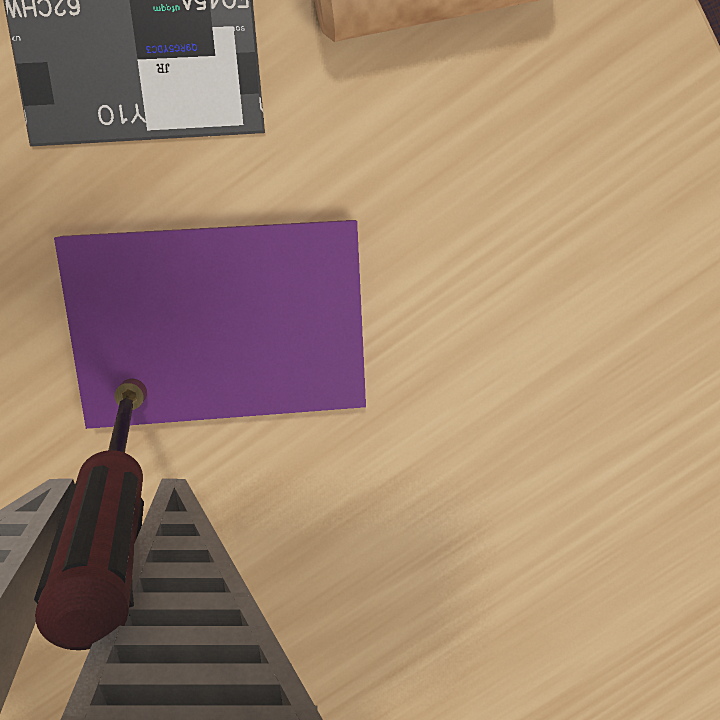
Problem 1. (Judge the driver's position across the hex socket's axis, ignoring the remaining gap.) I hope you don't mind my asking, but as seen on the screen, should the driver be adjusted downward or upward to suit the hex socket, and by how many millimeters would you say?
Upward, 0.8 mm

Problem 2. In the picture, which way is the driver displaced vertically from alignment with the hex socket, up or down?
Down

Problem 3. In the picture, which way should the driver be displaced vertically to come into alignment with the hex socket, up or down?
Up

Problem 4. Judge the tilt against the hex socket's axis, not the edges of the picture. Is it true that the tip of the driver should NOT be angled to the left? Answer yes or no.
yes

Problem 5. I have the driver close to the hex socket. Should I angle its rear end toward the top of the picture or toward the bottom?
Top
